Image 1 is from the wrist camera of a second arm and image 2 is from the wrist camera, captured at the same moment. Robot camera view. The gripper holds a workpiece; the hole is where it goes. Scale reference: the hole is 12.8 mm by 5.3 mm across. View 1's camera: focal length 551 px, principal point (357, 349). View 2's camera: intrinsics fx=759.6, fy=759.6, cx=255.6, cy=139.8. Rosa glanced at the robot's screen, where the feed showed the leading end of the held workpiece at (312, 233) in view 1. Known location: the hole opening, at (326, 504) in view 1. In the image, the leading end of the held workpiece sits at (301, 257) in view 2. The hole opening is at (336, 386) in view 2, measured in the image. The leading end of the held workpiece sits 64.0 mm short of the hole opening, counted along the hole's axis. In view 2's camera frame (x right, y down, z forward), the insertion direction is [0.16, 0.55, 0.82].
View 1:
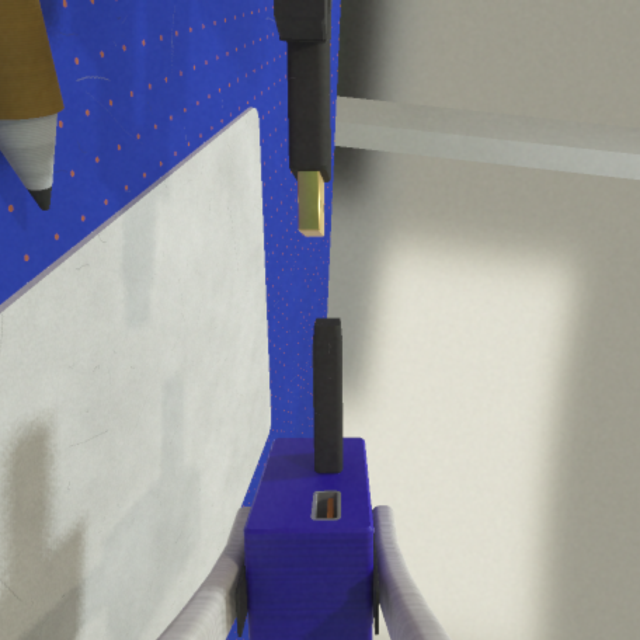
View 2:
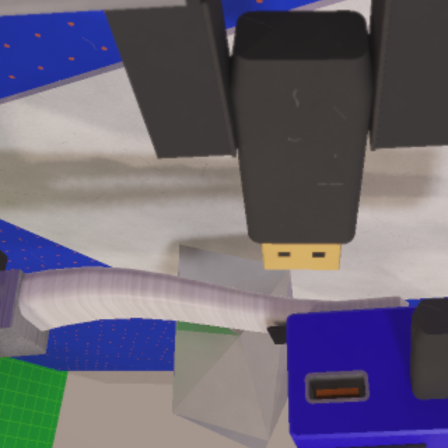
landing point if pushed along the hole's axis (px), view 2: (332, 376)
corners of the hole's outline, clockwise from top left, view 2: (308, 376), (364, 373), (366, 397), (309, 400)
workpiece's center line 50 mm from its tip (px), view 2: (300, 51)
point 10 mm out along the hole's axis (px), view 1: (326, 466)
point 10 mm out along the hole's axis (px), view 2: (333, 373)
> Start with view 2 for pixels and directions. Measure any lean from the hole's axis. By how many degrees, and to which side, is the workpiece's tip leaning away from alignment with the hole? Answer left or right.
6 degrees, left
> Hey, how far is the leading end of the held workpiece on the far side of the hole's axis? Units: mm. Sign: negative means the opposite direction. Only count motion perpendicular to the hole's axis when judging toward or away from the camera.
+2.5
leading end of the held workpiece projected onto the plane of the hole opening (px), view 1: (316, 506)
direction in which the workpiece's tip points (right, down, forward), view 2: [0.05, 0.56, 0.83]
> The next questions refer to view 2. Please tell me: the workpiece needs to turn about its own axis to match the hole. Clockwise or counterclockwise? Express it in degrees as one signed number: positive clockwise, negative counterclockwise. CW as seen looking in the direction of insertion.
-2
